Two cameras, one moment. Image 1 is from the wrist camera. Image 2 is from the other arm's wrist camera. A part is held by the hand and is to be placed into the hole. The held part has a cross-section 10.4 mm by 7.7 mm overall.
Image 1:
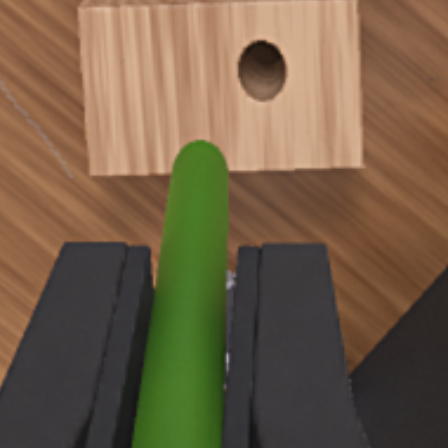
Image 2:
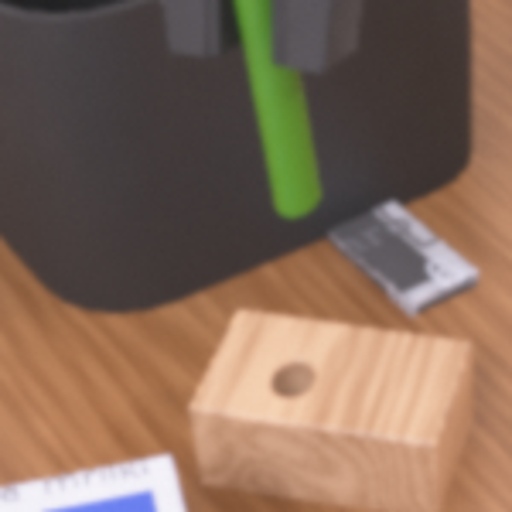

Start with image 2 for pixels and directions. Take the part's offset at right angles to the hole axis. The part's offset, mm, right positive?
4.7 mm
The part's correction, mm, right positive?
-4.7 mm
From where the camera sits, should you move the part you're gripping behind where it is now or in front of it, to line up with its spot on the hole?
Behind
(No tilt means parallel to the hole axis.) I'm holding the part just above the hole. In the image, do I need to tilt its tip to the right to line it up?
No
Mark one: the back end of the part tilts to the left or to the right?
left
